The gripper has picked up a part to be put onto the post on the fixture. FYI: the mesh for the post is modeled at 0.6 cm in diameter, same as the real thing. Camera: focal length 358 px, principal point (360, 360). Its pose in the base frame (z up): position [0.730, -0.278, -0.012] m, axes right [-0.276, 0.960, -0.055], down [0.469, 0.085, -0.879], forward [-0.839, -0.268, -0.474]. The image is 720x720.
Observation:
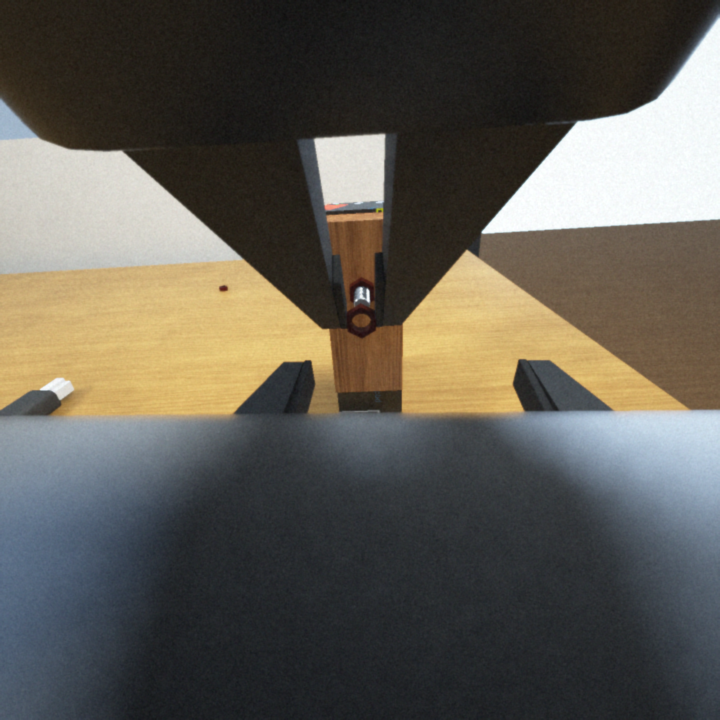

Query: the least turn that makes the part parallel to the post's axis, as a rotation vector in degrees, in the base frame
[-1, 3, -1]

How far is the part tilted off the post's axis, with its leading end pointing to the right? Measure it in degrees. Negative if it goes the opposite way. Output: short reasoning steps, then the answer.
Leading end at (361, 318)
10 mm back along its center line: (361, 328)
If it were straight, that would be at (361, 330)
The difference has a component of 0.4 px to the right
At about 3.12 px/mm, that's 0.4 / 3.12 = 0.1 mm
Its back end leans asin(0.1 / 10) = 1° that way, so its leading end points to the left
So: -1

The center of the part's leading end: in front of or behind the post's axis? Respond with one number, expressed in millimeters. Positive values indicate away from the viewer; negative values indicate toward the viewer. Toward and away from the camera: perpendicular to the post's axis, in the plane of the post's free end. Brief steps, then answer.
Leading end at (361, 318), post at (361, 305)
Gap along the axis ≈ 7.7 mm
Pushed straight on, it lands at (361, 310)
Its miss has a component of 4.7 px away from the viewer
Scale that way ≈ 2.61 px/mm
Offset = 4.7 / 2.61 = 1.8 mm
So: +1.8

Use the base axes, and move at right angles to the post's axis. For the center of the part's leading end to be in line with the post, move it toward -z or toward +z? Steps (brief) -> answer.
Move to the right ≈ 0.1 mm, along [-0.27, 0.96, -0.07]
Move away from the viewer ≈ -1.8 mm, along [0.02, -0.06, -1.00]
z: 0.1 × -0.07 + -1.8 × -1.0 = 1.8 mm
So: +z

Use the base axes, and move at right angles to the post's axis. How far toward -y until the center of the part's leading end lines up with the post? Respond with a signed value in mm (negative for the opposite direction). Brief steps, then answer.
Move to the right ≈ 0.1 mm, along [-0.27, 0.96, -0.07]
Move away from the viewer ≈ -1.8 mm, along [0.02, -0.06, -1.00]
y: 0.1 × 0.96 + -1.8 × -0.06 = 0.2 mm
So: -0.2

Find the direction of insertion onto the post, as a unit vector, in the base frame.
[-0.96, -0.27, 0.00]
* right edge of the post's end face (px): (369, 305)
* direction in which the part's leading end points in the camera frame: [0.00, -0.42, 0.91]
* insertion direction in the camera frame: [0.01, -0.48, 0.88]
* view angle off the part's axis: 19°
